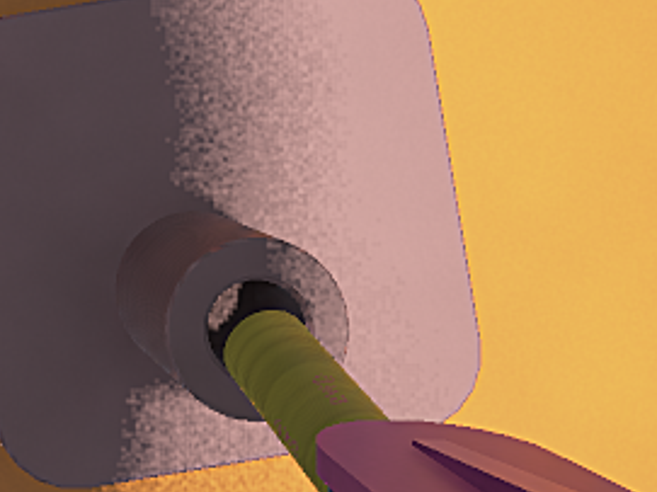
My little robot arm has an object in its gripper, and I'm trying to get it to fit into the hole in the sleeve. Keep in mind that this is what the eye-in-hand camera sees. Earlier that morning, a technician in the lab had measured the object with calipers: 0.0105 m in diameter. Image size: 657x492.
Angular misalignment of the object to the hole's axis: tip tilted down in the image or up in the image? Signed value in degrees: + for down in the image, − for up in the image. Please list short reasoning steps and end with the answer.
Tip at (265, 347)
10 mm back along its center line: (302, 392)
If it were straight, that would be at (295, 367)
The difference has a component of 26.0 px down in the image
At about 8.86 px/mm, that's 26.0 / 8.86 = 2.9 mm
Its rear end leans asin(2.9 / 10) = 17° that way, so its tip points up in the image
Answer: -17
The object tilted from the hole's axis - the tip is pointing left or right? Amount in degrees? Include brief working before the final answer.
Tip at (265, 347)
10 mm back along its center line: (302, 392)
If it were straight, that would be at (295, 367)
The difference has a component of 8.0 px right
At about 8.85 px/mm, that's 8.0 / 8.85 = 0.9 mm
Its rear end leans asin(0.9 / 10) = 5° that way, so its tip points left
Answer: Left, 5 degrees
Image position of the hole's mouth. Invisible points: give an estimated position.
(258, 330)
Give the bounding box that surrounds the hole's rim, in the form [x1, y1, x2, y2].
[209, 281, 307, 379]
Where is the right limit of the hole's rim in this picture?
(307, 330)
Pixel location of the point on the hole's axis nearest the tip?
(276, 341)
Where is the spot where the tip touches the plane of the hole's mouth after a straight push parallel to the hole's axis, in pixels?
(247, 336)
